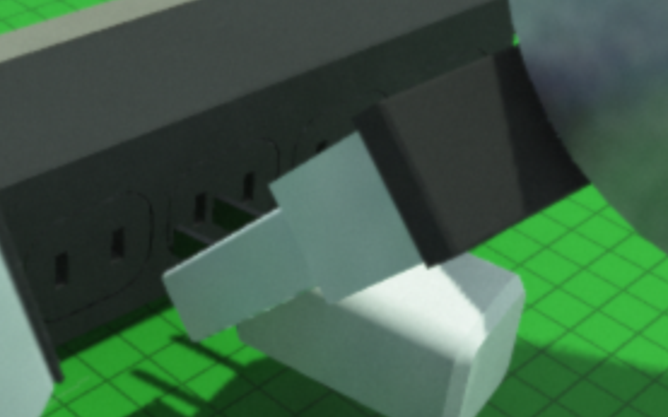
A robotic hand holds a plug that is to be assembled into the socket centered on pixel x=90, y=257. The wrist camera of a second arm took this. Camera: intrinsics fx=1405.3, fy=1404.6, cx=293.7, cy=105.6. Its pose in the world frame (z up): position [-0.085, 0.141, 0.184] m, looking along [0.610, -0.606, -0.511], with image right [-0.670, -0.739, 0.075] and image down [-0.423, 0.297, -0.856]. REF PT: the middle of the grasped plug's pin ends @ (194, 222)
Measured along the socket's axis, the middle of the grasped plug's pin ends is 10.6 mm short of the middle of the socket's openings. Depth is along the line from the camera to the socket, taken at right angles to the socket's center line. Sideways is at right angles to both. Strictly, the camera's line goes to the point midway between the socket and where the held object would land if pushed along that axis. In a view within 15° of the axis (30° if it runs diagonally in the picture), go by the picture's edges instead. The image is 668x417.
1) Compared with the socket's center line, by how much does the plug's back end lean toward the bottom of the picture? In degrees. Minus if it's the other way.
-11
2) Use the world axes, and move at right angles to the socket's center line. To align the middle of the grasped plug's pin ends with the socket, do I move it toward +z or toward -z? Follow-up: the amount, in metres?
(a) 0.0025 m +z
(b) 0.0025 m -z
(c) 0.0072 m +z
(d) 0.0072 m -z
d
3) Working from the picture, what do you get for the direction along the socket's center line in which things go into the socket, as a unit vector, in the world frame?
[1.00, 0.00, 0.00]
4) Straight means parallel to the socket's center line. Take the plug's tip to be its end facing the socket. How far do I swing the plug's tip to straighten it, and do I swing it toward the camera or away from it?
12°, away from the camera
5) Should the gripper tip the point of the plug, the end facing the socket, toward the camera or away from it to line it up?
Away from it
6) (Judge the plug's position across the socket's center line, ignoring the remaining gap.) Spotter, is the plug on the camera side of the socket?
No
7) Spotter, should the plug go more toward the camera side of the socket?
Yes
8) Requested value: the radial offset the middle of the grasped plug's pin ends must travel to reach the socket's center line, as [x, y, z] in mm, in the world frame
[0.0, 16.2, -7.2]
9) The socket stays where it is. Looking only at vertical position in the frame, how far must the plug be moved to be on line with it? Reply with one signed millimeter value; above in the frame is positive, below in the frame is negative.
-17.1 mm
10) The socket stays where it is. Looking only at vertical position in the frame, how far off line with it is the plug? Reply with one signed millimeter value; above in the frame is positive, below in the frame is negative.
+17.1 mm
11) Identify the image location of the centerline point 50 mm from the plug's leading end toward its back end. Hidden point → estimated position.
(430, 335)
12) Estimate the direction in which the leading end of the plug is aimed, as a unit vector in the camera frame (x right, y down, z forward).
[-0.84, -0.35, 0.40]
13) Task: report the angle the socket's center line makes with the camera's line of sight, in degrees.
49°
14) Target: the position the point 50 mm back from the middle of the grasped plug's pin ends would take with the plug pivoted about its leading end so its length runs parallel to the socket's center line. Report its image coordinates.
(384, 365)
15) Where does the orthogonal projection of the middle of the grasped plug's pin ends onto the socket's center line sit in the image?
(123, 285)
